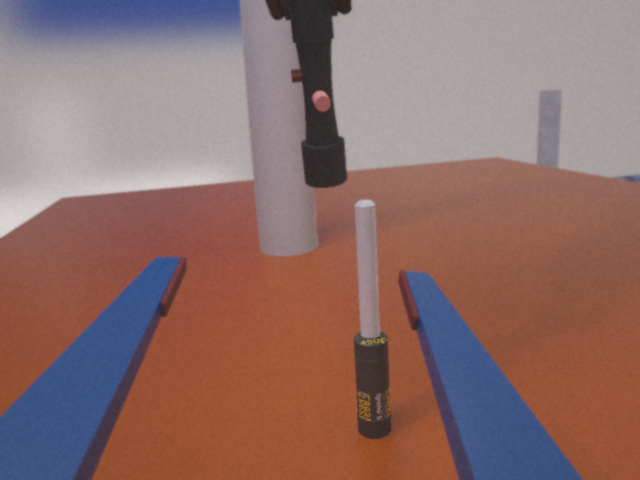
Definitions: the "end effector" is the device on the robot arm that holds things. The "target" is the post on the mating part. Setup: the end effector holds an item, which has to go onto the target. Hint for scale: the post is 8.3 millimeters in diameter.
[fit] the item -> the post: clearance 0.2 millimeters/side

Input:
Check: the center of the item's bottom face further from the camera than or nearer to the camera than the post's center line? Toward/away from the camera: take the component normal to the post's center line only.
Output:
Further
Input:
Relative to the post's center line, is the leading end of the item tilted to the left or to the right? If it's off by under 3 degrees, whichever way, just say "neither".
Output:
neither
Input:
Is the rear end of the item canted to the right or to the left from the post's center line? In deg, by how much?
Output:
Left, 1 degree
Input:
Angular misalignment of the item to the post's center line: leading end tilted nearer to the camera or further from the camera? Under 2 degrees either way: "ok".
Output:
Further
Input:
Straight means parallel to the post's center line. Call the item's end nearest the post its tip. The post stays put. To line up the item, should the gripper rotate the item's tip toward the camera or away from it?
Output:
Rotate the tip 11° toward the camera.
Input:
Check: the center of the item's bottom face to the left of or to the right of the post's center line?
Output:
Left
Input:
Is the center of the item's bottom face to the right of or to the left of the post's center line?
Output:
Left
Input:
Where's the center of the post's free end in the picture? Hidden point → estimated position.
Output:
[364, 201]
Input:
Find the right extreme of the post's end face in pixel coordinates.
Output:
[371, 200]
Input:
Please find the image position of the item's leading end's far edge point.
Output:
[326, 173]
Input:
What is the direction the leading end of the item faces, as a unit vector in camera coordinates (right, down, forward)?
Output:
[0.09, 0.89, 0.44]
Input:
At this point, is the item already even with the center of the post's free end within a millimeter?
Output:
No
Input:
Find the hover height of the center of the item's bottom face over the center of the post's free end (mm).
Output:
8.2 mm
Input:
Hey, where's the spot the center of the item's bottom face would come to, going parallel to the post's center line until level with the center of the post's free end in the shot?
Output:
[327, 199]
